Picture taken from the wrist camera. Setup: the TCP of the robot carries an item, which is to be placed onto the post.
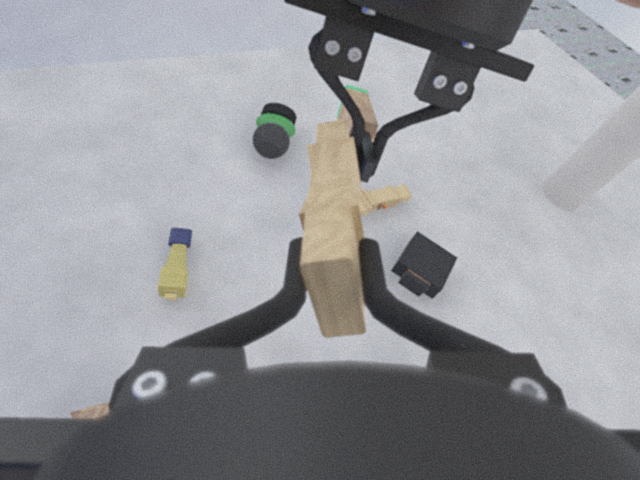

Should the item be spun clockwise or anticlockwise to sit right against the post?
clockwise
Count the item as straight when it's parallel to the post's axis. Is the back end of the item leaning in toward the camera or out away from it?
away
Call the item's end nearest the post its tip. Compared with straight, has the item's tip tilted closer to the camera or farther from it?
Closer to the camera.
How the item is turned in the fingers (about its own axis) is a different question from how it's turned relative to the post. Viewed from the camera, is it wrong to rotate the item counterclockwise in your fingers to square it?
Yes
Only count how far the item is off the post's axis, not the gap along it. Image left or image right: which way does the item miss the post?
Image left
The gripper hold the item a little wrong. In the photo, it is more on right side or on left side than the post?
Left side
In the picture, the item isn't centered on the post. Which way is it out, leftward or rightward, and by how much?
Leftward, 9.6 mm
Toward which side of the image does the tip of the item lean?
Right
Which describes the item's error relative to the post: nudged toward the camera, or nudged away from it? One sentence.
It's nudged toward the camera.
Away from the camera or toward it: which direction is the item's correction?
Away from the camera.
